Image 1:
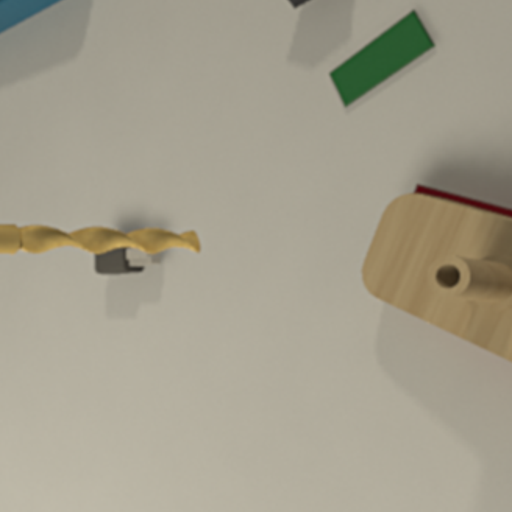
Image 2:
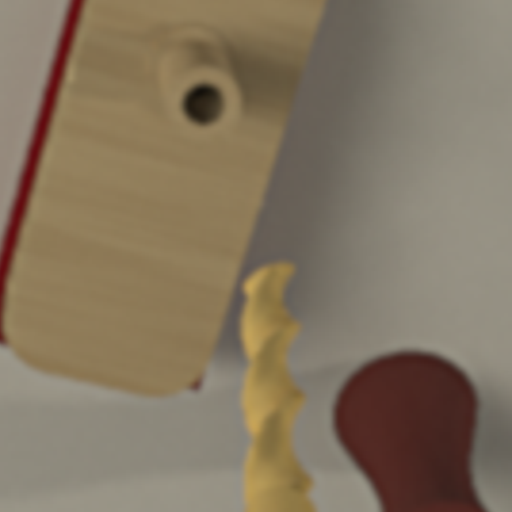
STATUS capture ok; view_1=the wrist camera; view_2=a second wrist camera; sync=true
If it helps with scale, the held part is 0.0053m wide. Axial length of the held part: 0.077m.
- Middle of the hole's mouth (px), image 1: (447, 276)
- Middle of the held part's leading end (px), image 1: (195, 241)
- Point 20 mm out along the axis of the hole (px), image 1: (397, 269)
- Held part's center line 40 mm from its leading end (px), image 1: (27, 239)
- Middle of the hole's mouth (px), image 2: (203, 104)
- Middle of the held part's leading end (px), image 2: (269, 277)
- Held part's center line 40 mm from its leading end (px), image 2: (279, 496)
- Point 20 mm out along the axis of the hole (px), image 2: (215, 139)
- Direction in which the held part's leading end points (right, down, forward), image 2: [-0.04, -0.38, 0.92]
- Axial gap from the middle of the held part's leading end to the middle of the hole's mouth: 80.8 mm
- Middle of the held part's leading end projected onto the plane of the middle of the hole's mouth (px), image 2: (205, 88)
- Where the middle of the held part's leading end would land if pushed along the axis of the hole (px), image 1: (438, 274)
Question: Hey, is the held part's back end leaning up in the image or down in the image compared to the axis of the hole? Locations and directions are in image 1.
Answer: Down
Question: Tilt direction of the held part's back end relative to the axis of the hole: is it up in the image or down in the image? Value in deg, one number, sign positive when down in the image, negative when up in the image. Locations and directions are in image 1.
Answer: 5.3
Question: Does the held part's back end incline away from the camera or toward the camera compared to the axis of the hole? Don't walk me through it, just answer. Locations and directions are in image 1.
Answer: Toward
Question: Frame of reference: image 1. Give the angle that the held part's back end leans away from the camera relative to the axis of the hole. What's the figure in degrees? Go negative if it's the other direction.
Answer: -4.1
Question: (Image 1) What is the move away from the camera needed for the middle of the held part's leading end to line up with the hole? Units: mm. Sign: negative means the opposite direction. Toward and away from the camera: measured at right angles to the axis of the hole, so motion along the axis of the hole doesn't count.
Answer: -2.4
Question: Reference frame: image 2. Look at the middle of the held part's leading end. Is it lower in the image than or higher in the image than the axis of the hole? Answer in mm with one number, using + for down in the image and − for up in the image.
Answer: -2.4
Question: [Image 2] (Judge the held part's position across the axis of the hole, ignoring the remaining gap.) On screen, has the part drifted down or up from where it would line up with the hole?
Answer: Up
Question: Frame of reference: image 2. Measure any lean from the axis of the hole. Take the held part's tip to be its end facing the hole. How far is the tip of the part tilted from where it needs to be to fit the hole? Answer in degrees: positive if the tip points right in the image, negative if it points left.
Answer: +5.6°
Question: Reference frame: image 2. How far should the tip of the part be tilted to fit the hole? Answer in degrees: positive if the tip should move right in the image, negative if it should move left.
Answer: -5.6°
